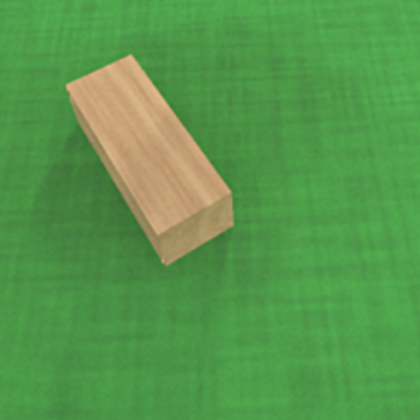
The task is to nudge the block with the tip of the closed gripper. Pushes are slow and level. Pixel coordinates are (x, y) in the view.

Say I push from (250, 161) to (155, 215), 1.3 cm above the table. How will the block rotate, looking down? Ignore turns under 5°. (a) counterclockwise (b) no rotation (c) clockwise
c

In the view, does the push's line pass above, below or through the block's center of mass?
Below it

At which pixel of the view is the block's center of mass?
(147, 153)

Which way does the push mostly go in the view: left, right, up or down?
left
